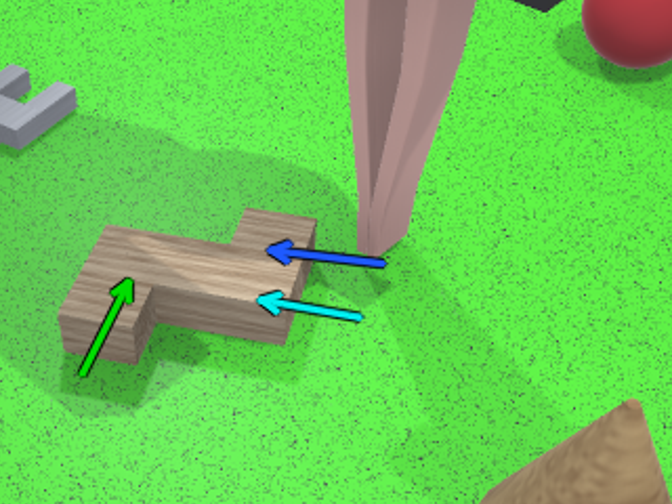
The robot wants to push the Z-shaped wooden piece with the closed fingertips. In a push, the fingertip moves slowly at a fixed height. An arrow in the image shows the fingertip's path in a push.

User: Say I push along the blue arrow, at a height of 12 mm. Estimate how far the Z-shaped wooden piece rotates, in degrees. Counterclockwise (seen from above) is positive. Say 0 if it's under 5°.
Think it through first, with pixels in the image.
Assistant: The push goes from (382, 263) to (271, 250).
In the image, it goes mostly left.
The center of mass is at (193, 283).
The push's line passes above the center of mass.
Pushing left, above the center of mass, turns it counterclockwise.
Answer: 10
